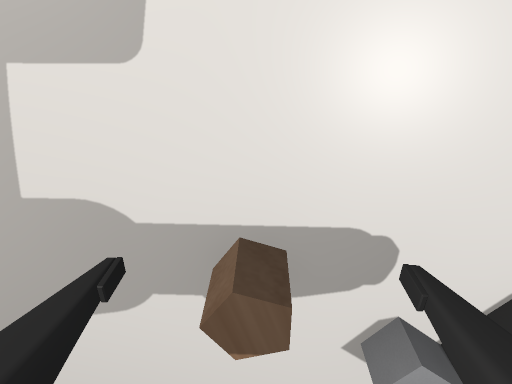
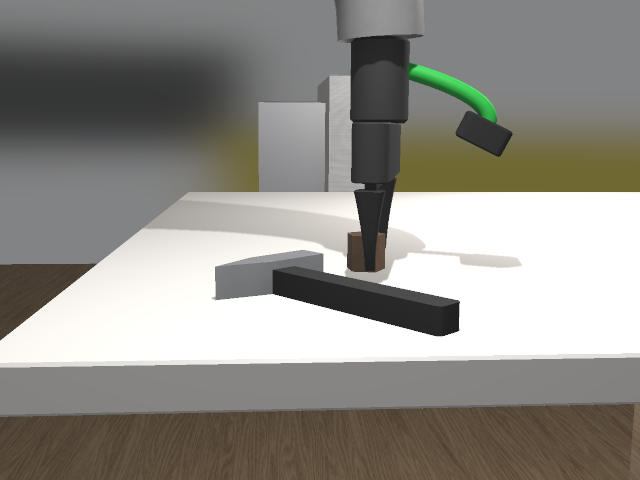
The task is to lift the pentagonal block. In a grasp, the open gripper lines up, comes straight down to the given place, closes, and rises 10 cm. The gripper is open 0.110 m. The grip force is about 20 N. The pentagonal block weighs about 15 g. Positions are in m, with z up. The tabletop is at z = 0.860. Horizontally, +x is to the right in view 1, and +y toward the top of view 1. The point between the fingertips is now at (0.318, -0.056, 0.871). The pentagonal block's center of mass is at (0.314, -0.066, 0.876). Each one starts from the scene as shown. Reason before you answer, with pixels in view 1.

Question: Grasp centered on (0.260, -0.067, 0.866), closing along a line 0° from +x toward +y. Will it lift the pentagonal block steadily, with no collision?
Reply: Open fingertips: (2, 275) and (254, 282)
Their height above the table: 0.006 m
Way in: a finger hits the pentagonal block at (252, 325).
Answer: No.

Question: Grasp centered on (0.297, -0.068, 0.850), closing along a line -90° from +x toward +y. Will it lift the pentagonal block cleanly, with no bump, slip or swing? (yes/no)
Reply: Open fingertips: (223, 337) and (210, 147)
Their height above the table: -0.010 m
Way in: a finger hits the table at (214, 352).
Answer: no
